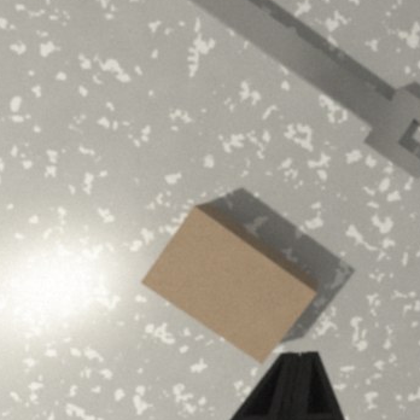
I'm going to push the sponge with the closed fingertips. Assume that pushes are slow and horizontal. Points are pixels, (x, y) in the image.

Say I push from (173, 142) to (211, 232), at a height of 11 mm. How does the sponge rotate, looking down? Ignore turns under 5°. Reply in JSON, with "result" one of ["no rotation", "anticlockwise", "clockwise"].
{"result": "no rotation"}
